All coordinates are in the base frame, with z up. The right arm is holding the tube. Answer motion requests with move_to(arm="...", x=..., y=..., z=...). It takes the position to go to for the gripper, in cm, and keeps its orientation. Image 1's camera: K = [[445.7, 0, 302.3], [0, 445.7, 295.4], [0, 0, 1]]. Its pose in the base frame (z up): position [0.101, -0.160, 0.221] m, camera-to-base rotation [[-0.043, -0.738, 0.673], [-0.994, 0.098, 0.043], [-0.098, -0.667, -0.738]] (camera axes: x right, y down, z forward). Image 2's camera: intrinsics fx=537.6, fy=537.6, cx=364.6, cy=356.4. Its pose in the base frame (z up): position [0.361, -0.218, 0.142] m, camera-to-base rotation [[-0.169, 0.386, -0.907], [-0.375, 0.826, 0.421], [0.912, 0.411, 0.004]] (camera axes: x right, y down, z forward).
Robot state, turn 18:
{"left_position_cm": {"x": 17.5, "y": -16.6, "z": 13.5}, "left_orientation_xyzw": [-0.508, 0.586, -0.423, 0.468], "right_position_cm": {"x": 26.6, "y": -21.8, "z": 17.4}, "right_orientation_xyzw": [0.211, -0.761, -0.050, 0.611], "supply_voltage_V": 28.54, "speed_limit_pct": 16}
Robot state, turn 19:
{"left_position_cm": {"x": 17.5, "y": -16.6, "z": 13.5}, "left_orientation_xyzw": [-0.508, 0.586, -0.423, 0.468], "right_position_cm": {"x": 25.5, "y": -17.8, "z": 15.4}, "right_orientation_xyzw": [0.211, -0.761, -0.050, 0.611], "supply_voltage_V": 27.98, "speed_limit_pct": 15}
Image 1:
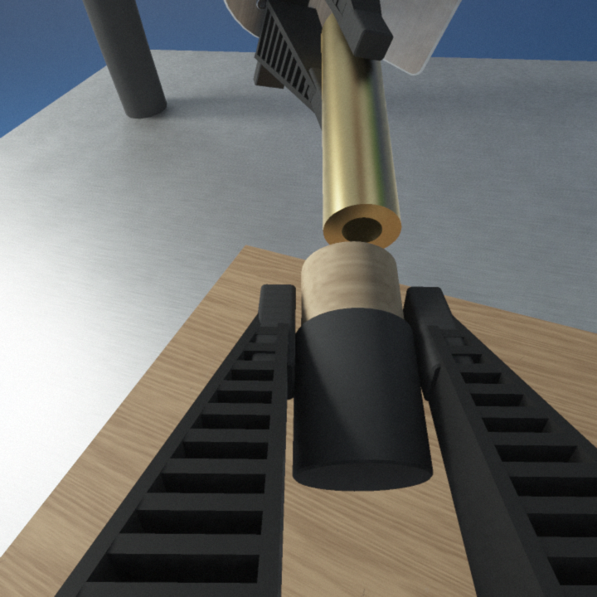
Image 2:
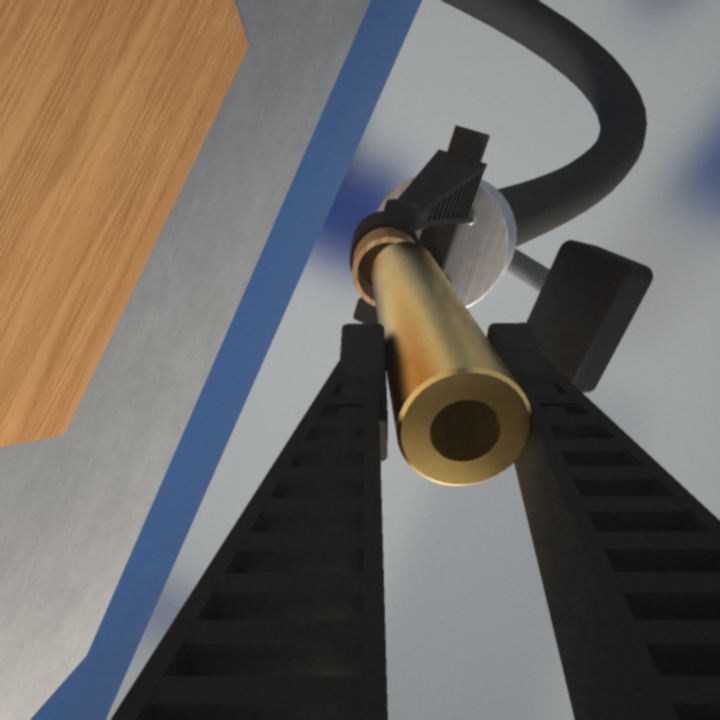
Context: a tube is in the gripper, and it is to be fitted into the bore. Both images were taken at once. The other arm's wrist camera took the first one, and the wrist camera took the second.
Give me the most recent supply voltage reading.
27.98 V
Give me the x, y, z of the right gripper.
{"x": 25.5, "y": -17.8, "z": 15.4}
